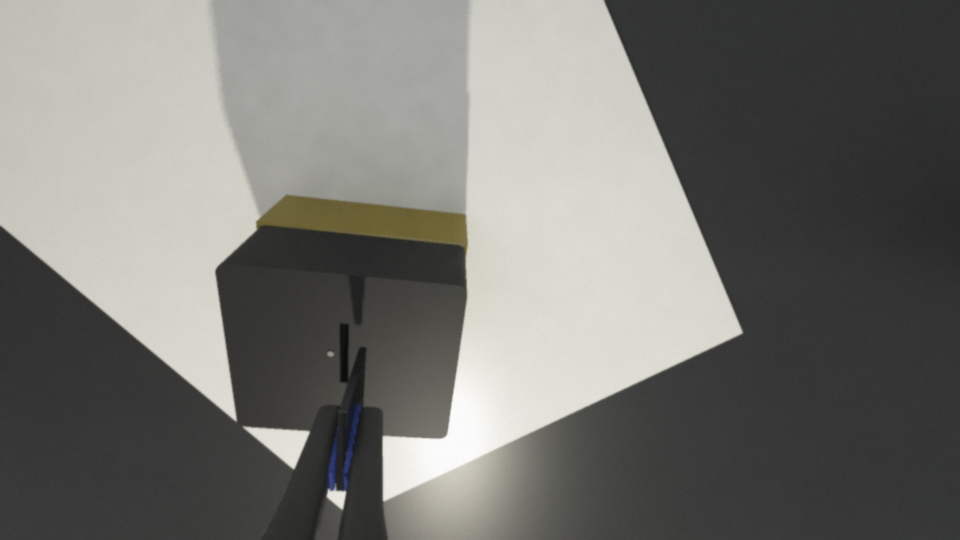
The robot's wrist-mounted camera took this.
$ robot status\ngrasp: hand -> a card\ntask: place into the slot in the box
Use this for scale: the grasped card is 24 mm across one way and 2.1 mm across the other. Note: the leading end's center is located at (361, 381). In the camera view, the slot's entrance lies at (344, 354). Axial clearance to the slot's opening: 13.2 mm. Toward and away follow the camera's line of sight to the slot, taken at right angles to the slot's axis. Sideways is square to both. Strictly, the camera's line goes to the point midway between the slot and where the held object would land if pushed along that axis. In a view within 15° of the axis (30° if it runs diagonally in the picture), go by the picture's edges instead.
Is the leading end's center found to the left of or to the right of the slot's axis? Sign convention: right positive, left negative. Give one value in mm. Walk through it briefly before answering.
Leading end at (361, 381), slot at (344, 354)
Gap along the axis ≈ 13.2 mm
Pushed straight in, it lands at (368, 354)
Its miss has a component of 23.5 px right
Scale that way ≈ 3.01 px/mm
Offset = 23.5 / 3.01 = 7.8 mm
So: 7.8
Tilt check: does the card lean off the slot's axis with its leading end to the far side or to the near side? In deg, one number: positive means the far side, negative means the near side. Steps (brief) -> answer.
Leading end at (361, 381)
30 mm back along its center line: (342, 447)
If it were straight, that would be at (338, 460)
The difference has a component of 12.6 px to the near side
At about 2.84 px/mm, that's 12.6 / 2.84 = 4.4 mm
Its back end leans asin(4.4 / 30) = 8° that way, so its leading end points to the far side
So: 8
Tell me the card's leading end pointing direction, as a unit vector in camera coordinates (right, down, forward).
[-0.08, -0.32, 0.95]
